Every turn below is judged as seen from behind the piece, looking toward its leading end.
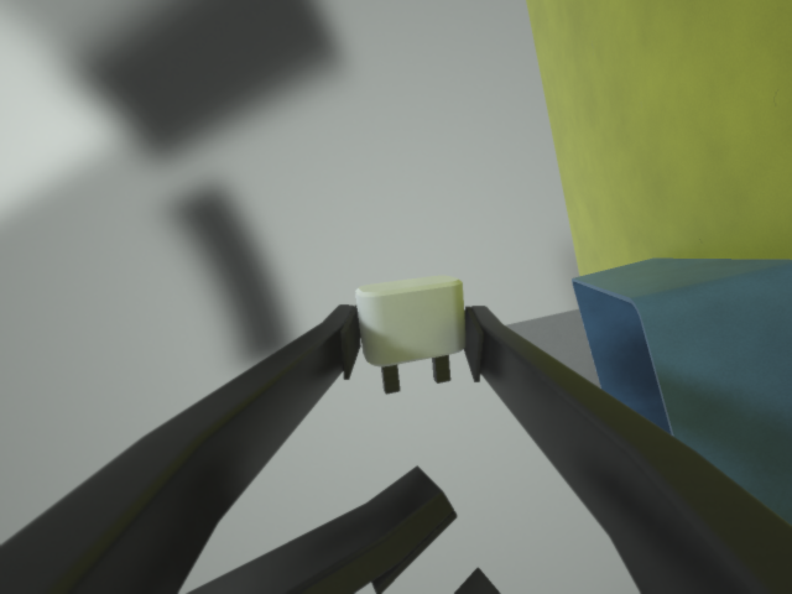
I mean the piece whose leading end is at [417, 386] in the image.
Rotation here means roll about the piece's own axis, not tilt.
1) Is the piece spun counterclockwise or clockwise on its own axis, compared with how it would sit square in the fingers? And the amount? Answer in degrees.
counterclockwise, 17°
